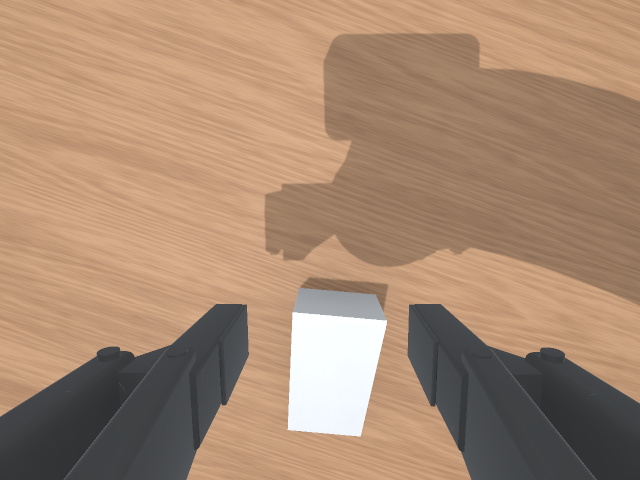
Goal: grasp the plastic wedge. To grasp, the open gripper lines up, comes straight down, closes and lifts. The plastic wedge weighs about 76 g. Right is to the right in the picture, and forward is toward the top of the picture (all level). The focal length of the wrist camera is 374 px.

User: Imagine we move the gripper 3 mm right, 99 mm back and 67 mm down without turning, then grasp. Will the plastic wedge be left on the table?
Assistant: Yes.

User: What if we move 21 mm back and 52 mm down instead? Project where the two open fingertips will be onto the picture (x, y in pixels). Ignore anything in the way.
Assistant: (271, 330) and (383, 330)

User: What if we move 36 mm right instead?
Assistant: (357, 330) and (519, 331)
